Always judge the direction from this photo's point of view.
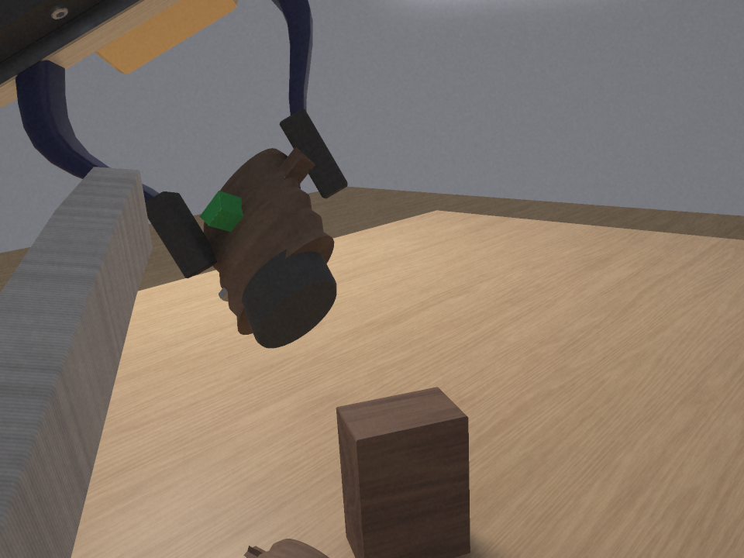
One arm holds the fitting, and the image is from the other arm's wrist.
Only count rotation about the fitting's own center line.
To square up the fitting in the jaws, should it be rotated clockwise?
yes
